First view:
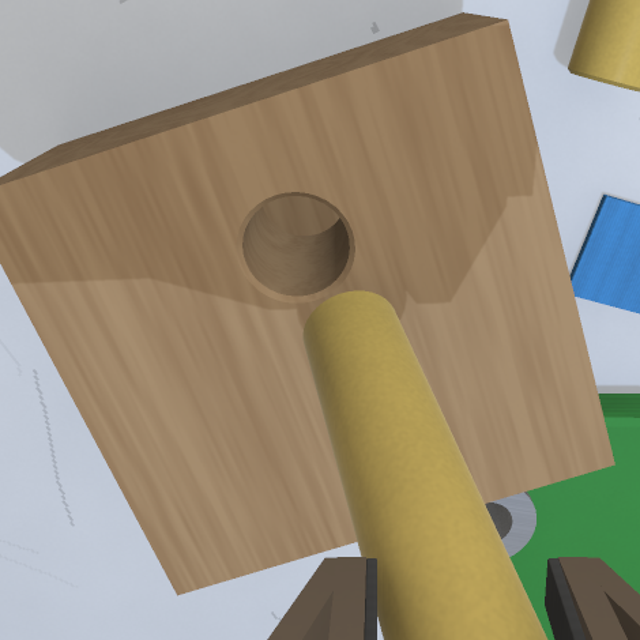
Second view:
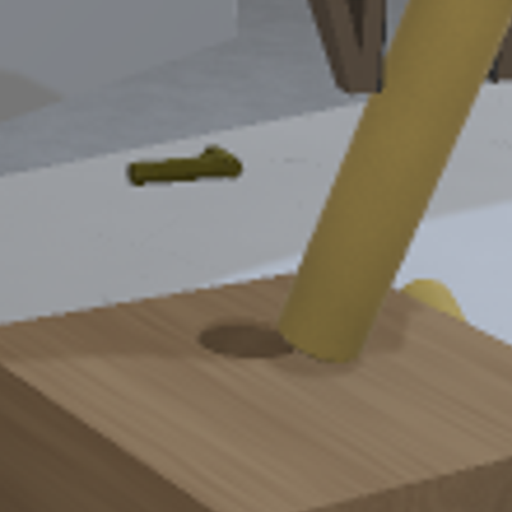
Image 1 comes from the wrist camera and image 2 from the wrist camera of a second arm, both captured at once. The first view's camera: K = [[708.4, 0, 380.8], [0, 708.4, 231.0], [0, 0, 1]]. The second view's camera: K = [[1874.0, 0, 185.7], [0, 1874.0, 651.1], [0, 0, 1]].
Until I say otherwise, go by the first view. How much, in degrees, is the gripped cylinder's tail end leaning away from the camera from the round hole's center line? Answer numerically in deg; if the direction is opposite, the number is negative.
+12
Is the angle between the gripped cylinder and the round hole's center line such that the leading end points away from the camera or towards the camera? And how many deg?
12° towards
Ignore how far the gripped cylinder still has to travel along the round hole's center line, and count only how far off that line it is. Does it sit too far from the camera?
Yes.
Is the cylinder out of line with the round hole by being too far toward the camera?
No
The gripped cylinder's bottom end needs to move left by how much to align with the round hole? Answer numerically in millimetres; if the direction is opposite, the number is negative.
+9
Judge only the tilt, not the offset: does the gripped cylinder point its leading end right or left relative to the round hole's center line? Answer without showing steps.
left
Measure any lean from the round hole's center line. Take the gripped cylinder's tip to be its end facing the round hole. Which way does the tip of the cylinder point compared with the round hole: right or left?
Left
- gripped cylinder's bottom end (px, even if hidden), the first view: x=349, y=327
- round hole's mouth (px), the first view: x=296, y=249
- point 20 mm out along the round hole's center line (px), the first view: x=288, y=300
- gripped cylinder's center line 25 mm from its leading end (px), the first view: x=391, y=442
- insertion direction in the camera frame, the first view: [-0.06, -0.32, 0.95]
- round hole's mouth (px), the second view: x=246, y=338
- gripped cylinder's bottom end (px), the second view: x=318, y=339
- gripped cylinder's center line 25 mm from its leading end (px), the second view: x=373, y=211
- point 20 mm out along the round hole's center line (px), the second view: x=255, y=227
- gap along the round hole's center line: 4 mm
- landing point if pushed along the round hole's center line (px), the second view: x=315, y=361
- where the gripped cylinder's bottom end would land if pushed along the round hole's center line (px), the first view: x=349, y=316
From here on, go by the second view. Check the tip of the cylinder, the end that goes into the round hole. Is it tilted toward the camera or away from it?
Away from it
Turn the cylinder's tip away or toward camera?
toward
